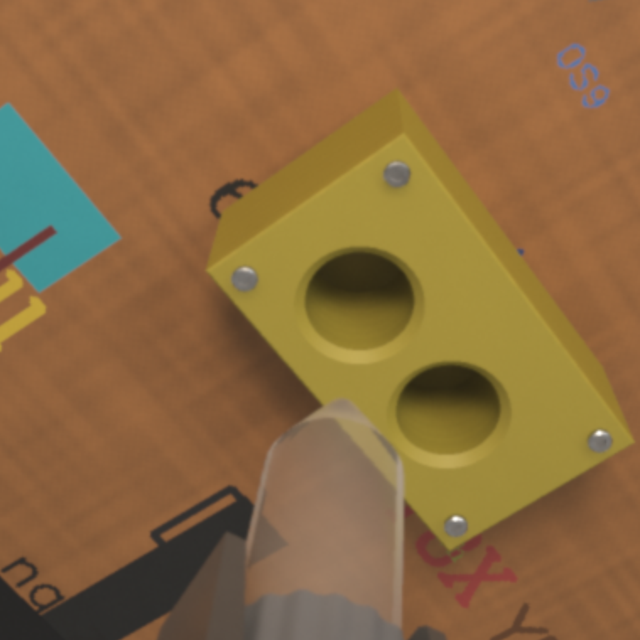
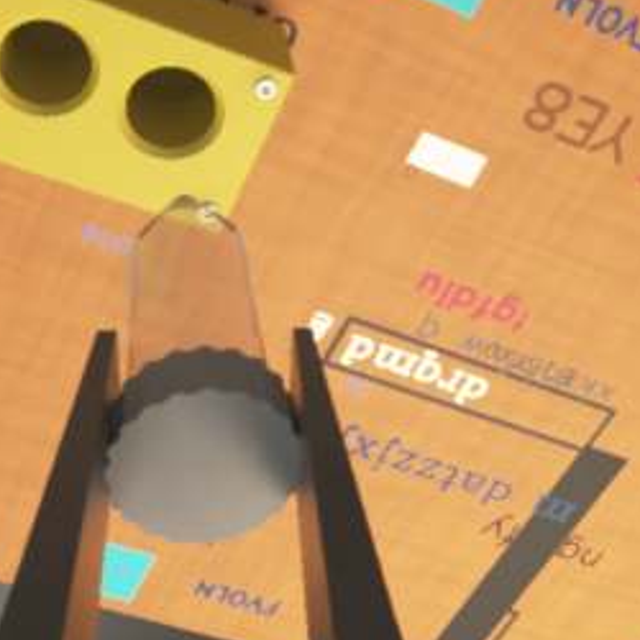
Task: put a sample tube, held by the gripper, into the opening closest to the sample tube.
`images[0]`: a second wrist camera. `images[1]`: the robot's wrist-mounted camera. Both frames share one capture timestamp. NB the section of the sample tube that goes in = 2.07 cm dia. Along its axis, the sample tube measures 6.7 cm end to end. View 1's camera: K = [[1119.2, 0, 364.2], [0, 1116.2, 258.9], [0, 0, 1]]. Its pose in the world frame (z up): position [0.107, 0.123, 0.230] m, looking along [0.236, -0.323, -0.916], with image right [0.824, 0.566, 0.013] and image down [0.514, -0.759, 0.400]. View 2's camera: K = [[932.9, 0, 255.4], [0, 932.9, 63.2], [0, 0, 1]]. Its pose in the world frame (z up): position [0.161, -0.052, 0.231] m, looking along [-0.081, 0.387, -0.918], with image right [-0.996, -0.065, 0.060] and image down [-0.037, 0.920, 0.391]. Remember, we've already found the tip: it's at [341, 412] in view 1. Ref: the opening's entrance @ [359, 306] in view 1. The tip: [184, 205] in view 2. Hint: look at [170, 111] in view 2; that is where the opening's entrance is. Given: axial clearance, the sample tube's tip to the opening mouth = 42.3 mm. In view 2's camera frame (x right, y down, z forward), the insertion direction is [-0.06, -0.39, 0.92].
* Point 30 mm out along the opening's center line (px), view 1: [361, 383]
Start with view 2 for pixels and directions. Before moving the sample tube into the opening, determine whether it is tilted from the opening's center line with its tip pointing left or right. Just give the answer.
Left
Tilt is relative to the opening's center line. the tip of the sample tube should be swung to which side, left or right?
right
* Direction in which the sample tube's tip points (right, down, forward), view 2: [-0.11, -0.37, 0.92]
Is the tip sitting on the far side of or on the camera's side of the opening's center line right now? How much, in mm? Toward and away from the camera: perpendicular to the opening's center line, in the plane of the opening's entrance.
0.5 mm to the camera's side
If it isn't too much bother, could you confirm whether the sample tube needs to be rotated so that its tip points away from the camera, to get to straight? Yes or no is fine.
No
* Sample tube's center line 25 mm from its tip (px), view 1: [330, 504]
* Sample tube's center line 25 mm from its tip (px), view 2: [190, 280]
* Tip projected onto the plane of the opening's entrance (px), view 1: [342, 298]
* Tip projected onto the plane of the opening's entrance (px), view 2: [186, 110]
